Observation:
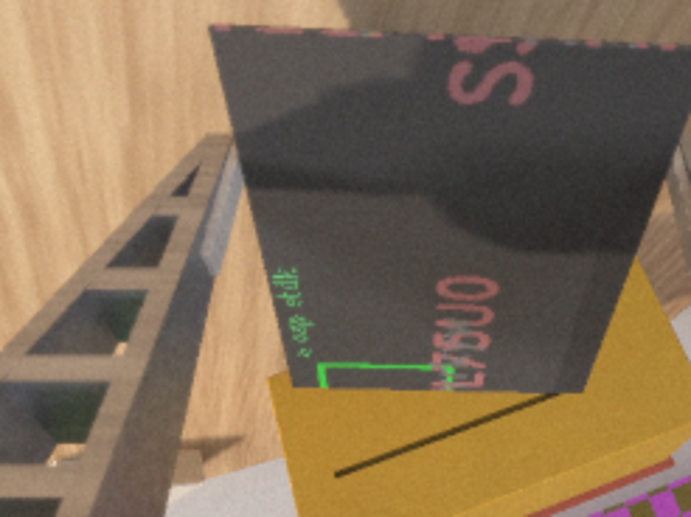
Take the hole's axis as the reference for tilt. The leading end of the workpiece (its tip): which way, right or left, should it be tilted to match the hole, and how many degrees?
Right, 4°
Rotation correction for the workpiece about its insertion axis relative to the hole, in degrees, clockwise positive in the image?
-20
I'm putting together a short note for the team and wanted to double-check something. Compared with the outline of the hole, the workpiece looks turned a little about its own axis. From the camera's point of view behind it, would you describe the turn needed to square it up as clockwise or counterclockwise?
Counterclockwise
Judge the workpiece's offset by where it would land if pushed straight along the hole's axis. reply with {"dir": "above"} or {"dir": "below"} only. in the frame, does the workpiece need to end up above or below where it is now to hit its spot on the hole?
{"dir": "below"}
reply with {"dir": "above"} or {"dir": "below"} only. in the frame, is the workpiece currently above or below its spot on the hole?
{"dir": "above"}
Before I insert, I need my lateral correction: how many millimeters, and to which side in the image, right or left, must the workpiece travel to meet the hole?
2 mm, right
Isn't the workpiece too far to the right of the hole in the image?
No
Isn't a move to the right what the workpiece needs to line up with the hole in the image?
Yes
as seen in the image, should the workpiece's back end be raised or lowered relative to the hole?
it should be lowered.
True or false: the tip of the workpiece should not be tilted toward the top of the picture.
False
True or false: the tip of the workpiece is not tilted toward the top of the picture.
True
